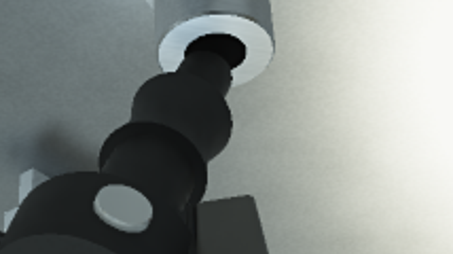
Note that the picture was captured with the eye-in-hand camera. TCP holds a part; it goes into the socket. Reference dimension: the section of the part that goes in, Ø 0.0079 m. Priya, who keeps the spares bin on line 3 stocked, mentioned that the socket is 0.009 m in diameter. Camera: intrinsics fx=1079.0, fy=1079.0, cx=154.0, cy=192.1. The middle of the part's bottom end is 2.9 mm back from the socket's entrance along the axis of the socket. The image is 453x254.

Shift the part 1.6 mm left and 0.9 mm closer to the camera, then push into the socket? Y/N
No. That move goes the wrong way. Tilt the part's back end 15 deg right and 26 deg farther from the camera, pivoting on its tip. Move the part 1.6 mm right and 0.9 mm closer to the camera. Then guide it straight in.
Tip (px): [205, 74]
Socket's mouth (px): [215, 53]
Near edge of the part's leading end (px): [207, 49]
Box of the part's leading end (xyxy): [179, 49, 233, 99]
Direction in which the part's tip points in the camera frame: [0.28, -0.52, 0.81]
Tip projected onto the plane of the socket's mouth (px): [204, 58]
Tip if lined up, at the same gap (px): [216, 69]
